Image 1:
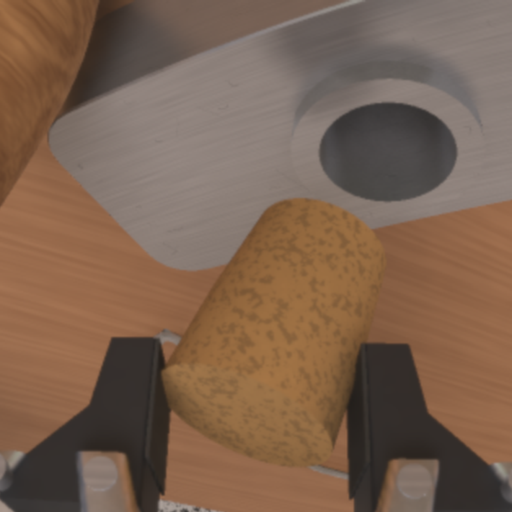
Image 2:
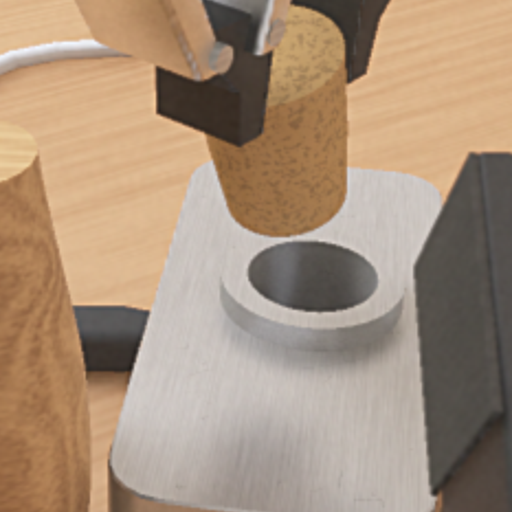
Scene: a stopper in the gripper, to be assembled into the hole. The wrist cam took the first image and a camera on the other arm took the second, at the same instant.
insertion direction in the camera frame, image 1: [0.08, -0.89, 0.45]
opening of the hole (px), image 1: (388, 155)
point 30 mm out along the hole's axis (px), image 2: (323, 148)
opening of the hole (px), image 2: (312, 275)
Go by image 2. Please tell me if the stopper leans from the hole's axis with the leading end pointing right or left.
right
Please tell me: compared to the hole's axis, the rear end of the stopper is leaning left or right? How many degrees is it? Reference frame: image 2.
left, 8.9°
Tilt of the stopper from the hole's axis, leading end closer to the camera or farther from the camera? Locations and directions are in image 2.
farther
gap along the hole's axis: 0.025 m
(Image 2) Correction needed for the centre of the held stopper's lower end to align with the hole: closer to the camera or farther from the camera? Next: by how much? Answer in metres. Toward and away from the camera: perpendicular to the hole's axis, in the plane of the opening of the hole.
farther, 0.011 m
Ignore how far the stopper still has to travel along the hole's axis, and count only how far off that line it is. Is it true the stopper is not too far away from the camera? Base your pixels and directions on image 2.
Yes
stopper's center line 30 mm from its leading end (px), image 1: (255, 391)
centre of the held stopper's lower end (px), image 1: (321, 248)
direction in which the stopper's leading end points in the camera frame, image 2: [0.19, 0.68, 0.71]
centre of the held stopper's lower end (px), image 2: (286, 193)
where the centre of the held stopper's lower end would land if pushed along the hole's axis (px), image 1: (324, 147)
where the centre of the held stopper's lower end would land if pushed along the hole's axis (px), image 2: (278, 301)
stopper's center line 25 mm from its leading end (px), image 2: (271, 96)
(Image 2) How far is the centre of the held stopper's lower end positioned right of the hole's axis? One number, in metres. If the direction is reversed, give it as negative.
-0.007
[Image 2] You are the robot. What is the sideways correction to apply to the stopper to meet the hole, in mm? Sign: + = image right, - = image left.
+7 mm
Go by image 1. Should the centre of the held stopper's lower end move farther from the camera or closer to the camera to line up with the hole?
farther
